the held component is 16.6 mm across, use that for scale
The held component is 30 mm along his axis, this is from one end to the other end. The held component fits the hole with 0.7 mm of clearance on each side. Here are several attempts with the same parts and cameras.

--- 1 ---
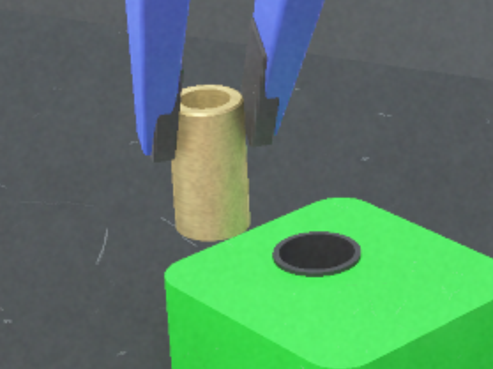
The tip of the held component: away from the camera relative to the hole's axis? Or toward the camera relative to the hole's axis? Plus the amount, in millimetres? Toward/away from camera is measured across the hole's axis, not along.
toward, 14.4 mm
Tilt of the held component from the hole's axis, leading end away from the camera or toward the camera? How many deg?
0°
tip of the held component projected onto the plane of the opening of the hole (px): (216, 285)

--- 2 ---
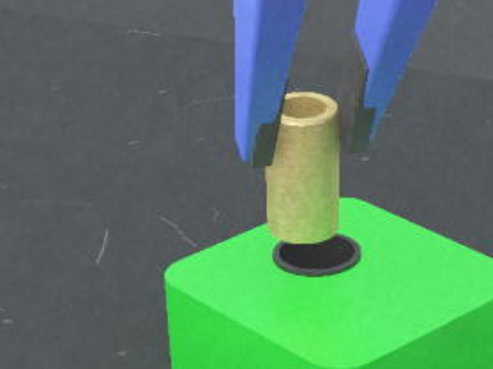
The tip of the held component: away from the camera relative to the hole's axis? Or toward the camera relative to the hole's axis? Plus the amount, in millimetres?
toward, 5.0 mm
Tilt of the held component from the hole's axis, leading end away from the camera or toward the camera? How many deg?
away, 3°
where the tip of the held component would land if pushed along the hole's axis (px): (304, 261)

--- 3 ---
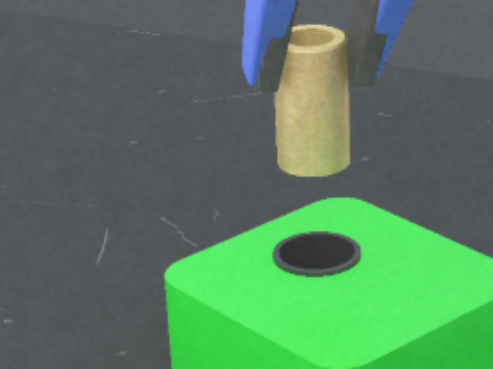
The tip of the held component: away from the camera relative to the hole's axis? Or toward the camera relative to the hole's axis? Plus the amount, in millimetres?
toward, 0.1 mm
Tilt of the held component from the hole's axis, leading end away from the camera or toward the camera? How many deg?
0°
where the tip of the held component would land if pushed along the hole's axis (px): (317, 251)

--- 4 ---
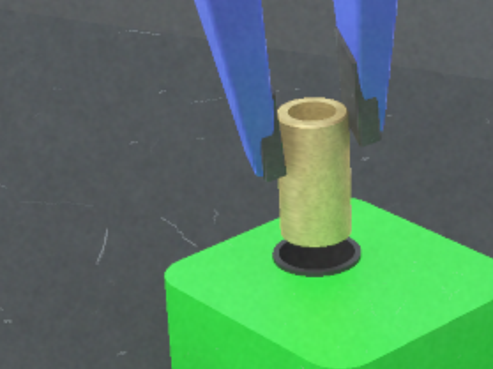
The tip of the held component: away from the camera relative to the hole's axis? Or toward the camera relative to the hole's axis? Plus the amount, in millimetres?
toward, 0.1 mm
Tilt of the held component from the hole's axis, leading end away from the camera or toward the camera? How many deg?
0°
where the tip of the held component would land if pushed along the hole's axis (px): (316, 251)

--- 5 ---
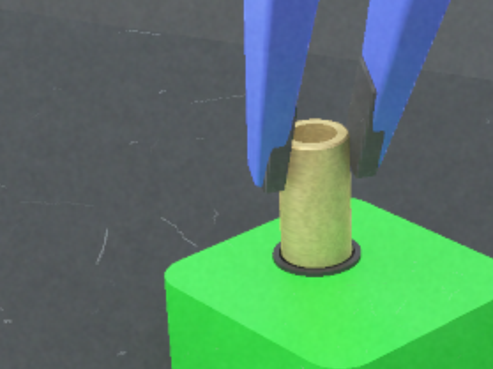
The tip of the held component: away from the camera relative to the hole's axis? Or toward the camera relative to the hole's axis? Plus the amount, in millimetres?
0.0 mm
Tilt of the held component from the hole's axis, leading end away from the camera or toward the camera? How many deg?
0°
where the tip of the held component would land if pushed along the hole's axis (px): (316, 251)

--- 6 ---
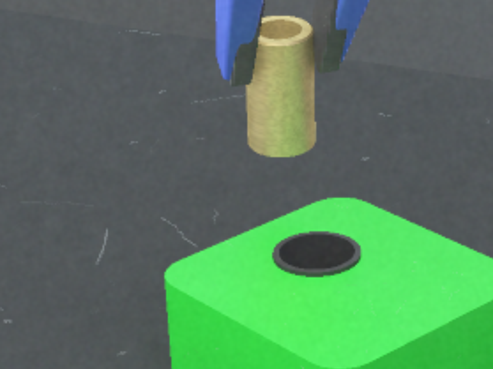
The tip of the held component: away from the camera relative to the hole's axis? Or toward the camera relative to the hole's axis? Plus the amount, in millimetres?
away, 31.8 mm
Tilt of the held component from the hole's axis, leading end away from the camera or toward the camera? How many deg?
away, 4°
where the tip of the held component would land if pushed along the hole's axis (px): (283, 193)

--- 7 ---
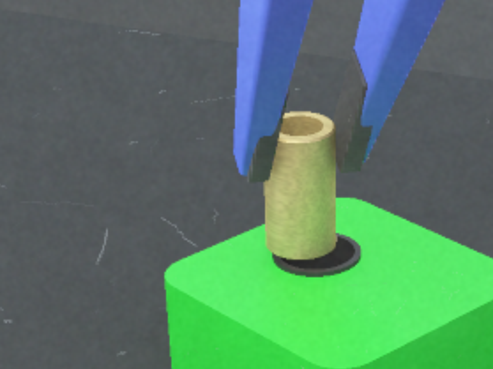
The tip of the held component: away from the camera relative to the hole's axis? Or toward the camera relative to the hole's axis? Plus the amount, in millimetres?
away, 2.6 mm
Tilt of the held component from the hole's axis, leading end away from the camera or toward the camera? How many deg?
away, 1°
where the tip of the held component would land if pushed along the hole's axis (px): (301, 246)

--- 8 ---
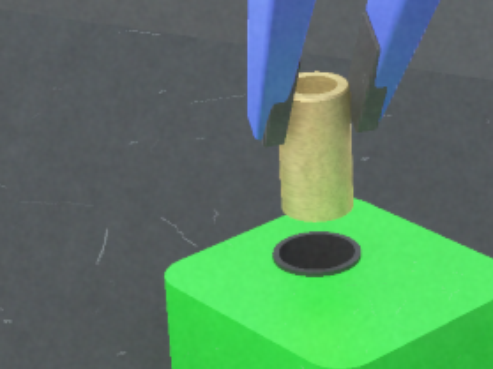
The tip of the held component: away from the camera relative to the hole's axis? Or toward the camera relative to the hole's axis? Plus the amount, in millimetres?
away, 0.1 mm
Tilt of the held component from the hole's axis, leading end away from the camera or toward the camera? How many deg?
0°
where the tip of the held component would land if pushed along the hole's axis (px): (319, 251)
